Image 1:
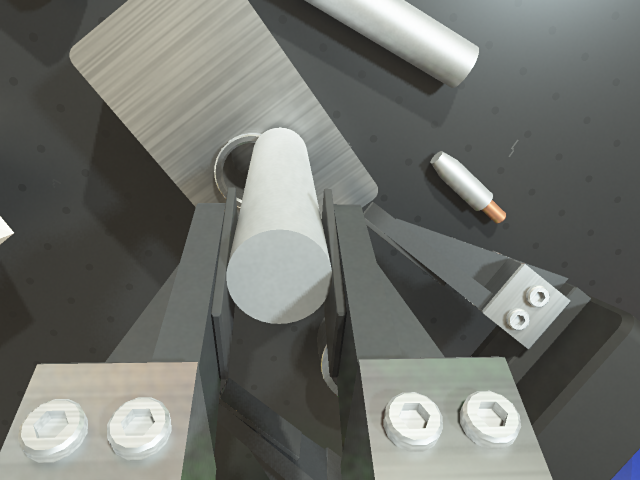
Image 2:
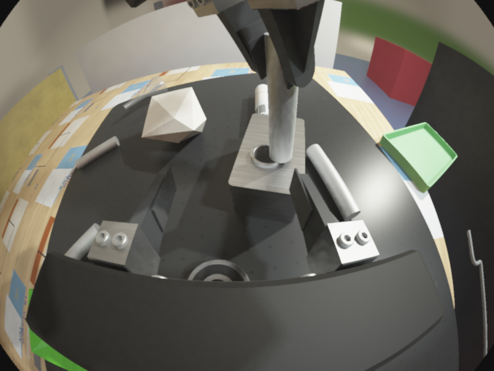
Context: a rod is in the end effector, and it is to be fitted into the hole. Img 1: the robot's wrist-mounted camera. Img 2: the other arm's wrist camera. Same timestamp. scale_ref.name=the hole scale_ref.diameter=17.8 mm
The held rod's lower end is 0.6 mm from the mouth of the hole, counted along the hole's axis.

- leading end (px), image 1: [280, 155]
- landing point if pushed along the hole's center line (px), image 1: [280, 154]
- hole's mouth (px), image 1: [253, 173]

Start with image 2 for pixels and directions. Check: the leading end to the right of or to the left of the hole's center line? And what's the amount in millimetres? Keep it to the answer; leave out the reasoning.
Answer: 9.6 mm right

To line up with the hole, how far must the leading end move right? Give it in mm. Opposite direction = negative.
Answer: -9.6
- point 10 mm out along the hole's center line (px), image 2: [267, 142]
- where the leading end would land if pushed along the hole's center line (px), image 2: [280, 155]

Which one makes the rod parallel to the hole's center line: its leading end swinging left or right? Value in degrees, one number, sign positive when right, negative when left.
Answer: -3
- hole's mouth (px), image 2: [266, 153]
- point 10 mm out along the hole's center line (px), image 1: [252, 181]
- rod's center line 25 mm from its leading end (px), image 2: [281, 125]
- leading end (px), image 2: [280, 154]

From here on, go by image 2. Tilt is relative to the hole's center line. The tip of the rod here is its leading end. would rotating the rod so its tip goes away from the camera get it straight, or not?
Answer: no

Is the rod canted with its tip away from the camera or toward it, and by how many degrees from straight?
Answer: Tip away from the camera, 2°
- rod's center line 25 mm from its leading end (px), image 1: [280, 179]

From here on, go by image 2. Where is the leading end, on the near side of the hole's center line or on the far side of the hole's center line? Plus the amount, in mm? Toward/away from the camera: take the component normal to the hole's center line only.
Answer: 0.7 mm to the near side

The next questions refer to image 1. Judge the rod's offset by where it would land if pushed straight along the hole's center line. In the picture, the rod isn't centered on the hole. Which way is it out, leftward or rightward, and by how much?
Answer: Rightward, 7.9 mm

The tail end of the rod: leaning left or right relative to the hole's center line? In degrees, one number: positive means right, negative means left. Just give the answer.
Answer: -1

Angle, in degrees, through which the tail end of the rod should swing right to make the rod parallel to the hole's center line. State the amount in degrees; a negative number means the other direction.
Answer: +1

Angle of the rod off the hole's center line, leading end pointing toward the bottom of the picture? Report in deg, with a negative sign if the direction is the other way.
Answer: -3

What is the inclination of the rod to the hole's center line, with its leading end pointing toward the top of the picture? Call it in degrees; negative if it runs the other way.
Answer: +3
